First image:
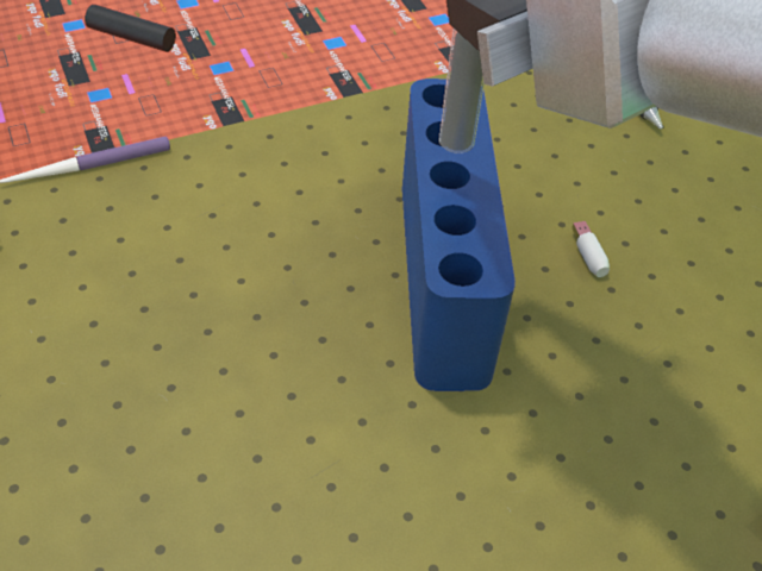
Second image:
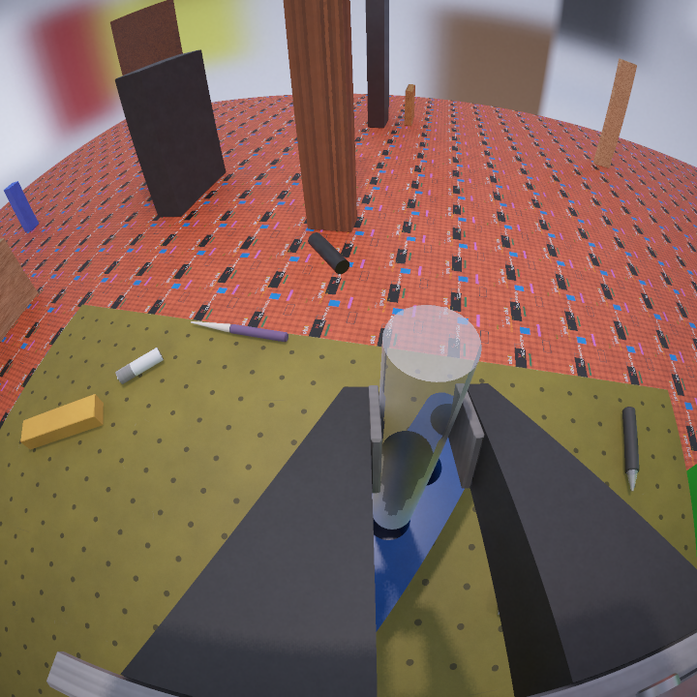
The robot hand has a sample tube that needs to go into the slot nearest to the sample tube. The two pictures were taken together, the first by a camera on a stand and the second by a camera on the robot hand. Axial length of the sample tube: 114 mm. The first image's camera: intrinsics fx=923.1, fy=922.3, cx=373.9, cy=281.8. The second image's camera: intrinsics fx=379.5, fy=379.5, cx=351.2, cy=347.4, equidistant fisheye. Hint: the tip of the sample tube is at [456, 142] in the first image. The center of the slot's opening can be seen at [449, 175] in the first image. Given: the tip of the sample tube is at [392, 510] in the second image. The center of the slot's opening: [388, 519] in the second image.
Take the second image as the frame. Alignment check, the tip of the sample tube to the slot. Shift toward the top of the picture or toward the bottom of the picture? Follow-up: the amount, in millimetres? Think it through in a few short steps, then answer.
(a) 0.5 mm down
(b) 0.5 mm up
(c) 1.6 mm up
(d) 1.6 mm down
Lower end at [392, 510], slot at [388, 519]
Gap along the axis ≈ 23.8 mm
Pushed straight in, it lands at [388, 522]
Its miss has a component of 3.1 px toward the bottom of the picture
Scale that way ≈ 1.9 px/mm
Offset = 3.1 / 1.9 = 1.6 mm
Answer: c
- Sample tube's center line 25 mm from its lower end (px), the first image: [462, 104]
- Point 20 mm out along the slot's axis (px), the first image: [453, 146]
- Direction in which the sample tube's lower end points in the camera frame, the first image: [-0.04, 0.65, 0.76]
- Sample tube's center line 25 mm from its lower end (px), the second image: [396, 493]
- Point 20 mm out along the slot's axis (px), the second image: [390, 508]
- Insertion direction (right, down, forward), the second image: [0.03, 0.63, 0.77]
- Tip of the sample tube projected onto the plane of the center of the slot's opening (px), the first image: [452, 176]
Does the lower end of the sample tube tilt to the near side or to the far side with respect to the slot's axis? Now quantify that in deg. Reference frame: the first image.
0 degrees
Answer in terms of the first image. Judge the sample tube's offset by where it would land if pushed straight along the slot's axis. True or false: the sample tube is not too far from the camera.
True
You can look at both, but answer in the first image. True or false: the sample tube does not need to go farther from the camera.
False
